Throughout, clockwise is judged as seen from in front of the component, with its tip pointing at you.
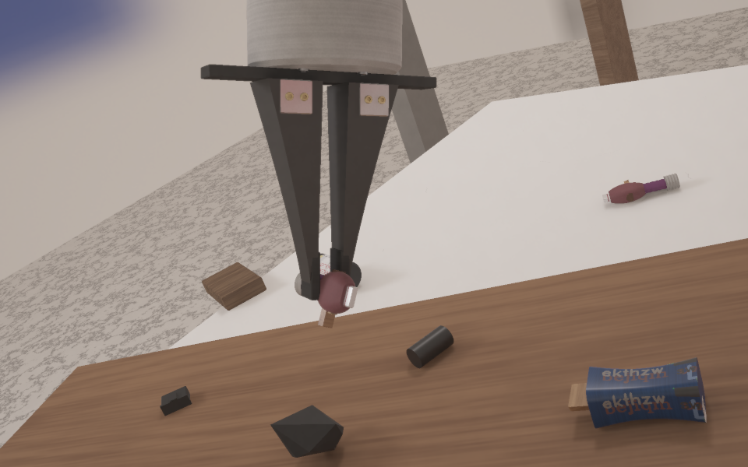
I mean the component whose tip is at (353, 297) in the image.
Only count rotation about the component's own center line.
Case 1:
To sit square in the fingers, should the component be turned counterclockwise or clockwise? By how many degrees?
counterclockwise, 16°

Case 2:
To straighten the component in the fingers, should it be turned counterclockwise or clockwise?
counterclockwise
